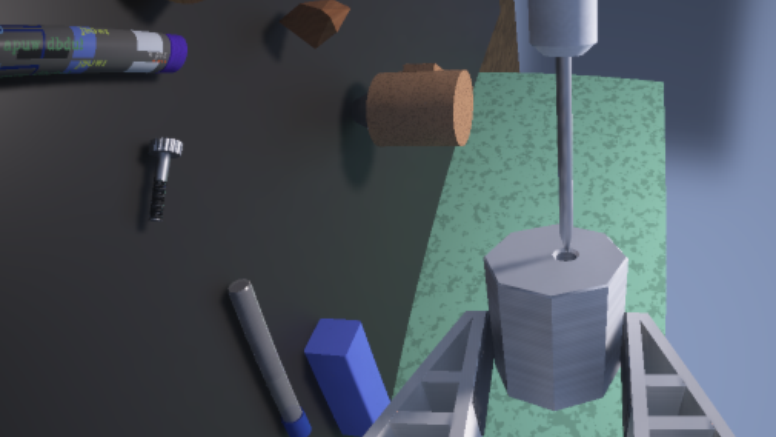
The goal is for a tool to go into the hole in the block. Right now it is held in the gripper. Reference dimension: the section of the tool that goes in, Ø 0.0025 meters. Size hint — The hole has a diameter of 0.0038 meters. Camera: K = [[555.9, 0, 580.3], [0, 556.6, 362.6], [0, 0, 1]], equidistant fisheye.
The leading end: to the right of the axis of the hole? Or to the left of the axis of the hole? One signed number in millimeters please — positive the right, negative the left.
0.2
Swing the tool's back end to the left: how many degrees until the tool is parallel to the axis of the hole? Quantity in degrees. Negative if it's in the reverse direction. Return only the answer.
-0.9
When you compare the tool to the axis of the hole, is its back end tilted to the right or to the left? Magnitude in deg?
0.9° left
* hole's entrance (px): [566, 254]
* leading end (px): [566, 252]
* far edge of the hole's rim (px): [566, 249]
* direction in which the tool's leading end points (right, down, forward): [0.00, 0.74, 0.67]
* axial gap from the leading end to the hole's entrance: 0.2 mm
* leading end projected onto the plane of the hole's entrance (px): [566, 253]
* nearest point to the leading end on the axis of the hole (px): [566, 253]
